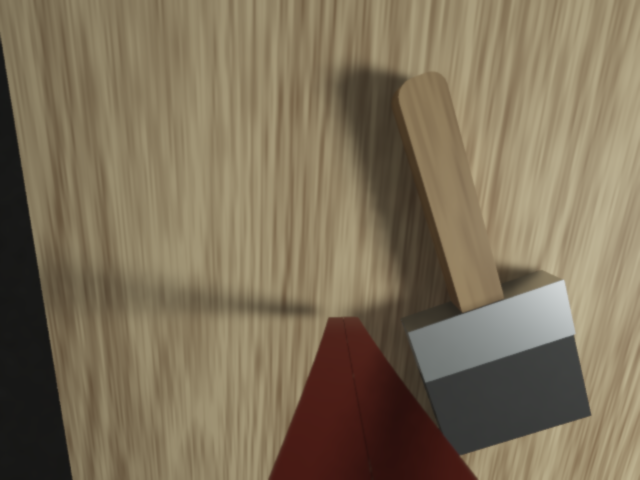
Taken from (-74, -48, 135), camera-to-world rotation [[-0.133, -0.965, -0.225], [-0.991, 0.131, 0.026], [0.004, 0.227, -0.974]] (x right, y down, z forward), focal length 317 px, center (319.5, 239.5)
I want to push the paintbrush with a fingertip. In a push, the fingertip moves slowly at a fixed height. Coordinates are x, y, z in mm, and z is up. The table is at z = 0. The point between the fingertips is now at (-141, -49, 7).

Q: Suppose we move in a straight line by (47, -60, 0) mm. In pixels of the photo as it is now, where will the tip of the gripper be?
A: (478, 195)

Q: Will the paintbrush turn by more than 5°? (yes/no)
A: yes
